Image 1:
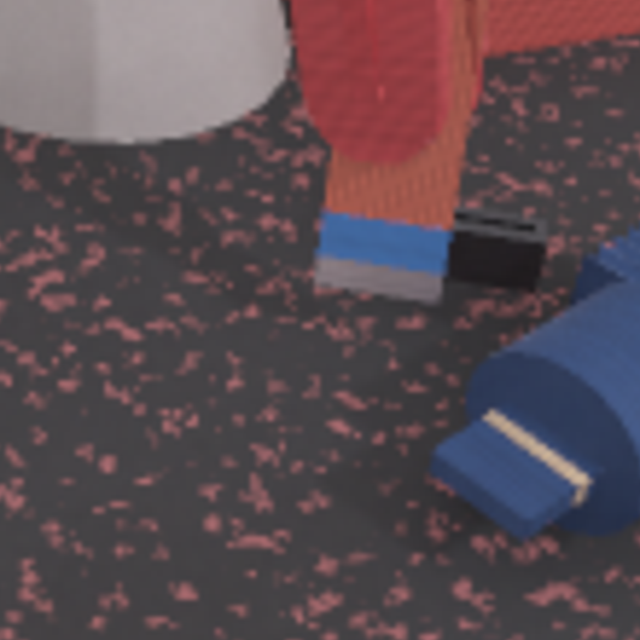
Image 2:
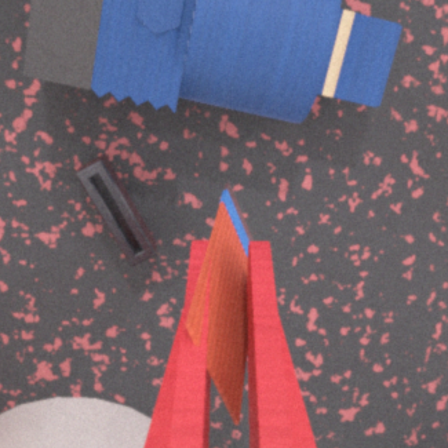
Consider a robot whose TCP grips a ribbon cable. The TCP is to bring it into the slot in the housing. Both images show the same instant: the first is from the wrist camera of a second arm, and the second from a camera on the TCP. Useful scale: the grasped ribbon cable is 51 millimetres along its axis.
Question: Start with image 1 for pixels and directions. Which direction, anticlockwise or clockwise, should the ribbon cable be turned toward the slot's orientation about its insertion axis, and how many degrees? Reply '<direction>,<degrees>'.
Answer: anticlockwise,4.3

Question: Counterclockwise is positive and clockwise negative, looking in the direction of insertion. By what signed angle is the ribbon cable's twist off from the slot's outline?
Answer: -4.3°

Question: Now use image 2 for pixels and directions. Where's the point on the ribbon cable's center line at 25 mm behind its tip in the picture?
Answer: (231, 279)

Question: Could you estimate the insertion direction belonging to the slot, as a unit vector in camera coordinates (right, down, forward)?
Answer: [-0.11, -0.35, 0.93]

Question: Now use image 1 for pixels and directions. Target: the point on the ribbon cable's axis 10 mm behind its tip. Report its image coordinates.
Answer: (387, 220)

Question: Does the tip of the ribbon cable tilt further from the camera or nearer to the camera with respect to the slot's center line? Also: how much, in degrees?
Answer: 13.9° nearer

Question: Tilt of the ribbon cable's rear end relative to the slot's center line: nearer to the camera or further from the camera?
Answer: further

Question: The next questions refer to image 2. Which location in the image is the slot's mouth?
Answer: (116, 216)

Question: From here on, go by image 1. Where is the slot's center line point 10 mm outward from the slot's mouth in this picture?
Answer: (487, 157)

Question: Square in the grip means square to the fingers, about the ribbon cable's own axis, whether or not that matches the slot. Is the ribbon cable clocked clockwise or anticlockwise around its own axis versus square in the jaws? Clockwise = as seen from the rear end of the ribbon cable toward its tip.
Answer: anticlockwise

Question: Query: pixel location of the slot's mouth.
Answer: (472, 217)

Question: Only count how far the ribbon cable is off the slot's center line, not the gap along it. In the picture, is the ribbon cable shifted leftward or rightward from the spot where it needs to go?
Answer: It's shifted leftward.

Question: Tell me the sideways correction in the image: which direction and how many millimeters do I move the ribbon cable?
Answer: Right, 10 mm

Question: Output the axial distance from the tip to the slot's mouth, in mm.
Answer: 1

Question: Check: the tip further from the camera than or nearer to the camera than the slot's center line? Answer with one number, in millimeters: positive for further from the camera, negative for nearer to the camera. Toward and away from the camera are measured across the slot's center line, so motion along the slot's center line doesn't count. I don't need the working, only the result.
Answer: -22

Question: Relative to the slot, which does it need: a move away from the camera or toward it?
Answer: away

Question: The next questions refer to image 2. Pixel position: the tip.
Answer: (242, 220)

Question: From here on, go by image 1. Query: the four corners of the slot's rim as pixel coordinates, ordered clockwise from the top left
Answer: (411, 203), (534, 223), (534, 231), (410, 211)

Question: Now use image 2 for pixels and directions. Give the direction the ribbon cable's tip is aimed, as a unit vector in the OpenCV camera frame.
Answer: [0.10, -0.48, 0.87]

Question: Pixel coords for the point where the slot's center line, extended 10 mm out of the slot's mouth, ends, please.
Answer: (113, 229)

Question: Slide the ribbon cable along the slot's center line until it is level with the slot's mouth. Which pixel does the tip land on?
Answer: (242, 219)

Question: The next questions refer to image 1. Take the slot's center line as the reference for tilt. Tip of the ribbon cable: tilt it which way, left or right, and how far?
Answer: 3.5° to the left

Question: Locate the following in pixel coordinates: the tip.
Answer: (376, 292)

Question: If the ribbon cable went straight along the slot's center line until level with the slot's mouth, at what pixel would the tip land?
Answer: (375, 296)

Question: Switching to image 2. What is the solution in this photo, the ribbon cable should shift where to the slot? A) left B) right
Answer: A

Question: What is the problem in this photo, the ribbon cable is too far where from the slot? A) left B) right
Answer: B

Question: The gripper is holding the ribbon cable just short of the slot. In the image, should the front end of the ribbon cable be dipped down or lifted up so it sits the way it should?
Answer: down

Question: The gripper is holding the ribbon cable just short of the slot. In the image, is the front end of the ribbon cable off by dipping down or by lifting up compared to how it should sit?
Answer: up
